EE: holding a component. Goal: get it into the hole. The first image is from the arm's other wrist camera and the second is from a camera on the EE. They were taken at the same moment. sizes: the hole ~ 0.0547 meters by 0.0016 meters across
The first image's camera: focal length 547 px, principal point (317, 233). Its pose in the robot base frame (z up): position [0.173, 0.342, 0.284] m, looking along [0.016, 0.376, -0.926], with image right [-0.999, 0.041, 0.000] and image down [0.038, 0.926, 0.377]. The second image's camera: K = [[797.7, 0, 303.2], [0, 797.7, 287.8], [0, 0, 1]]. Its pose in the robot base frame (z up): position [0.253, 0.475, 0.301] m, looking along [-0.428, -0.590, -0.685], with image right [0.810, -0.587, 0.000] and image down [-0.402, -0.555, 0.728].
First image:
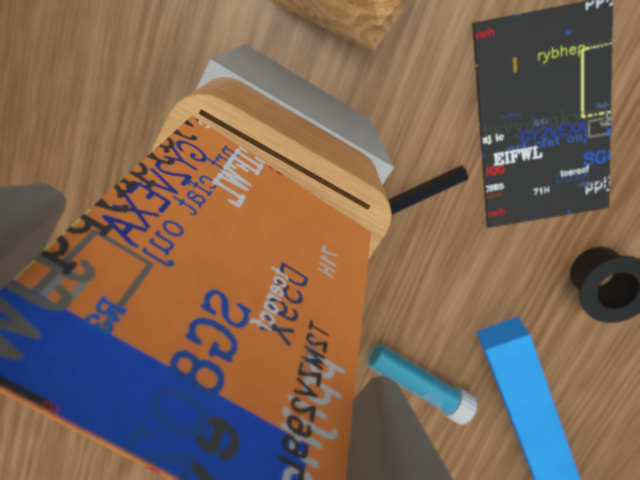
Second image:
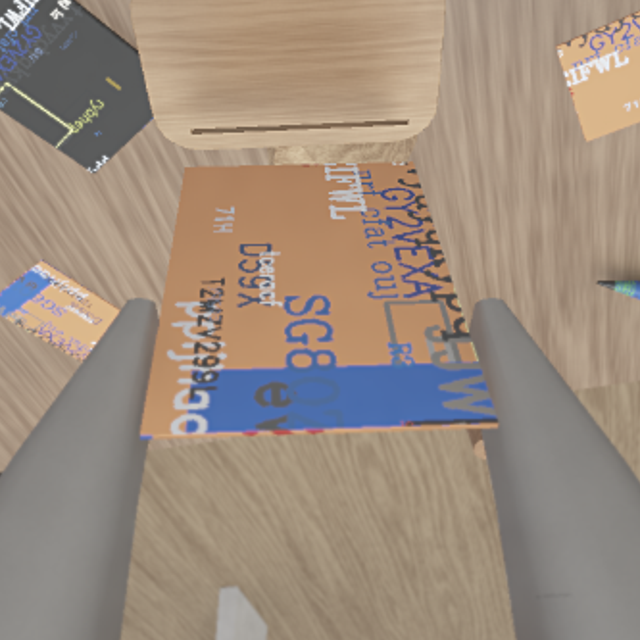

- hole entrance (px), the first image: (287, 161)
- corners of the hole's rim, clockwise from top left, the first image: (203, 110), (368, 204), (365, 208), (200, 115)
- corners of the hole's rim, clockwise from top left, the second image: (193, 129), (405, 119), (405, 124), (194, 134)
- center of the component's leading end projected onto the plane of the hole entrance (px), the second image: (299, 127)
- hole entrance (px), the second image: (299, 127)
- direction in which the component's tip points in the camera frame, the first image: [0.14, -0.49, 0.86]
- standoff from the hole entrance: 1.6 cm

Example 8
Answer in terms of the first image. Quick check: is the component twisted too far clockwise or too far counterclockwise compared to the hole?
clockwise

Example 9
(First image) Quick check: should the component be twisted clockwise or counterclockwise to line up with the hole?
counterclockwise
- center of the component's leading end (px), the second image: (299, 165)
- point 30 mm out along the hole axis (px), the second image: (298, 205)

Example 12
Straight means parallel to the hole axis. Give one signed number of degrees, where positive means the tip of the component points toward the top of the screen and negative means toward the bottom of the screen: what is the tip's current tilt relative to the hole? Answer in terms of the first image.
7.4

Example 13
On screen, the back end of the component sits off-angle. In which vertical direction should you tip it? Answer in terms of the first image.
Up
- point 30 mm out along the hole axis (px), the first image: (280, 194)
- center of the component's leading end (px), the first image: (283, 176)
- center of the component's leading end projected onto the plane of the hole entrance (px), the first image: (286, 161)
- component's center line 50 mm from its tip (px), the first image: (230, 290)

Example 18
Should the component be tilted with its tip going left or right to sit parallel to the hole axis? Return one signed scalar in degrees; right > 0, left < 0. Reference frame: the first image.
-7.8

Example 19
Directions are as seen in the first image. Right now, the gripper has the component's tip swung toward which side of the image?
Right
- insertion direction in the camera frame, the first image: [0.00, -0.38, 0.93]

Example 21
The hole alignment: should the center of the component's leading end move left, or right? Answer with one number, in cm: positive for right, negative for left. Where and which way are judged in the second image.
0.0

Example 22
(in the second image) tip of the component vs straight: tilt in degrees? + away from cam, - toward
+10.6°
